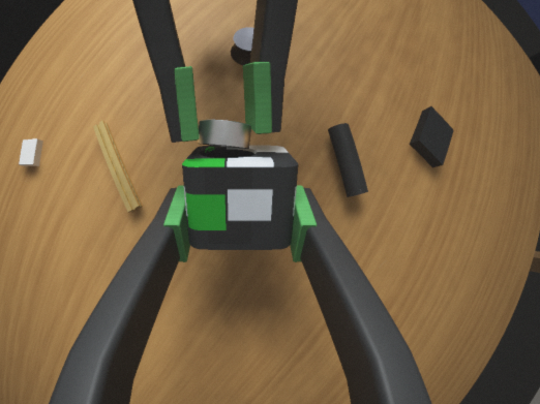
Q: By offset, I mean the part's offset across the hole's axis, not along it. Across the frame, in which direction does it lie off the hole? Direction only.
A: left
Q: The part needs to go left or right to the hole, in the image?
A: Right
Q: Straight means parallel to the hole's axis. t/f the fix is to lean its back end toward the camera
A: true
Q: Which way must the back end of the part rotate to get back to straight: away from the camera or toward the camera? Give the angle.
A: Toward the camera, 11.6°
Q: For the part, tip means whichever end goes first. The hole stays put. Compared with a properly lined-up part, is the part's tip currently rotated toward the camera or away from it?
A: The tip is rotated 11.6° toward the camera.
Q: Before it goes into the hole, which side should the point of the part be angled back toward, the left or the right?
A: It should be angled back toward the right.
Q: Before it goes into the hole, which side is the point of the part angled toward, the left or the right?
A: It's angled toward the left.
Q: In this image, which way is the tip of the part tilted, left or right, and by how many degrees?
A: Left, 6.9 degrees
